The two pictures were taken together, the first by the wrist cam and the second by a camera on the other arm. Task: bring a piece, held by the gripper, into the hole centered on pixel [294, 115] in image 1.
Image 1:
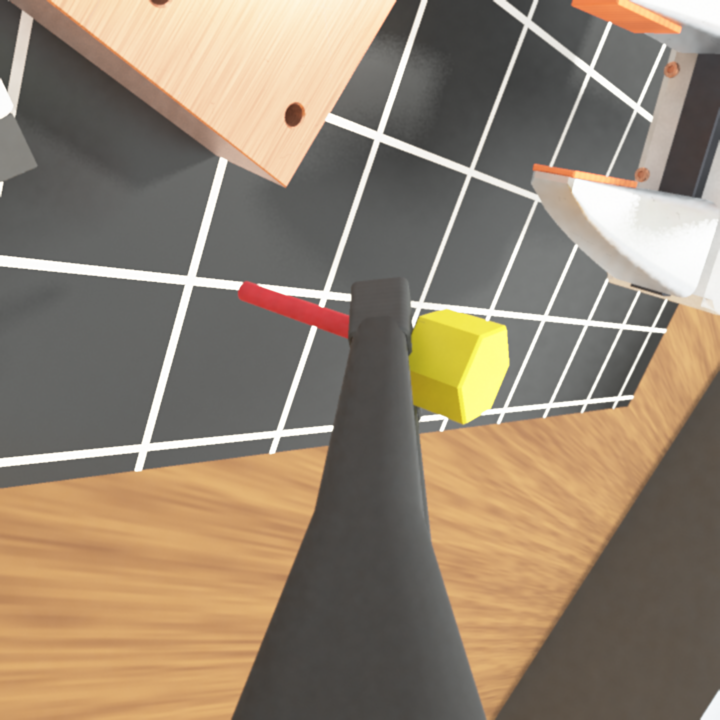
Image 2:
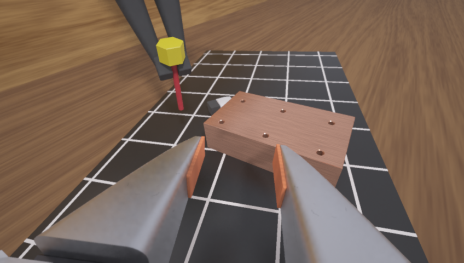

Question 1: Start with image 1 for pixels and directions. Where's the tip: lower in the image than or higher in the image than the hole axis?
Lower

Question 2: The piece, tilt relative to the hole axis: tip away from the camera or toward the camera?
Toward
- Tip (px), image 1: (244, 290)
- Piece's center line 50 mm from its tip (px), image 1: (427, 355)
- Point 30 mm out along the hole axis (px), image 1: (388, 149)
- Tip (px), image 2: (181, 108)
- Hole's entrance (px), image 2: (221, 121)
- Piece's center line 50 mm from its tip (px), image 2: (172, 59)
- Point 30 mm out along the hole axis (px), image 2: (218, 91)
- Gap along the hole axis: 6.9 mm
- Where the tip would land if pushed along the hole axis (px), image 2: (182, 115)
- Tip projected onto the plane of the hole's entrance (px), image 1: (227, 279)

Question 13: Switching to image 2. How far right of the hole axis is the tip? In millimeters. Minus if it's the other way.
-33.8

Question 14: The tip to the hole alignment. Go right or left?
Right
